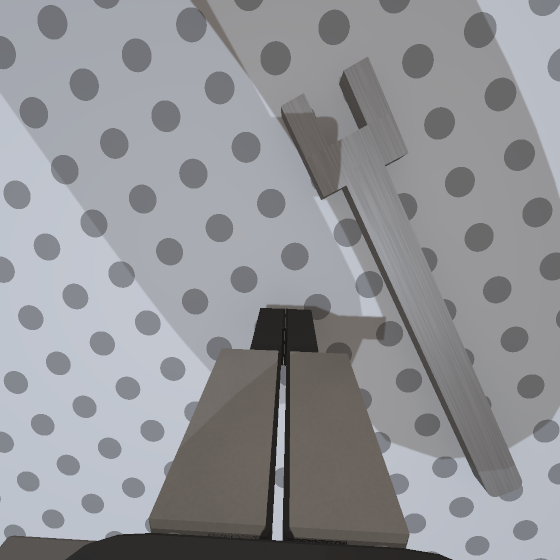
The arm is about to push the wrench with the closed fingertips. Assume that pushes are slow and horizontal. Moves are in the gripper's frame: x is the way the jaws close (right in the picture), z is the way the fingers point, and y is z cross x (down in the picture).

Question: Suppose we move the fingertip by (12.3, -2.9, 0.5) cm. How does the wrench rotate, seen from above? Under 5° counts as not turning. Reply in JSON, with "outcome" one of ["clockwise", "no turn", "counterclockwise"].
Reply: {"outcome": "counterclockwise"}

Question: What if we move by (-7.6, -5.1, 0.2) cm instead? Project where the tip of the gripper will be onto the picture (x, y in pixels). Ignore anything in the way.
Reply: (137, 226)

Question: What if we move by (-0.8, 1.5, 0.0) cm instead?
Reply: (270, 349)
